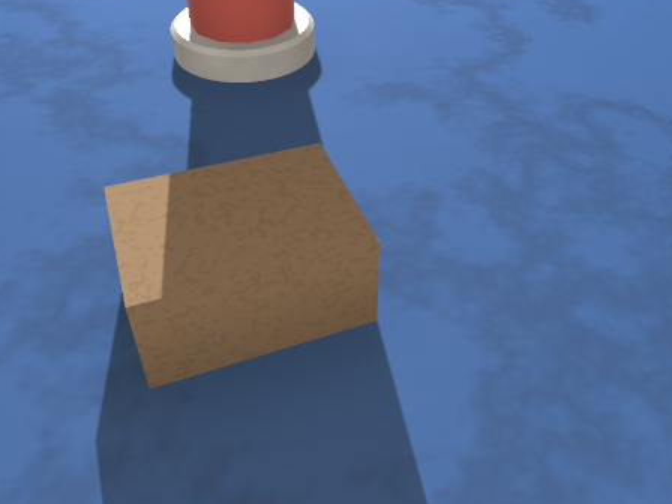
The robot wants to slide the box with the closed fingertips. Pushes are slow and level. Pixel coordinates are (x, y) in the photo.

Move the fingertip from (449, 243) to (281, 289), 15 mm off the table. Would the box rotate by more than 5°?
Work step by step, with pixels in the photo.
In the photo, it goes mostly left.
The center of mass is at (242, 254). Projected to the push's height, it's at (244, 266).
The push's line passes below the center of mass.
Pushing left, below the center of mass, turns it clockwise.
Answer: Yes.
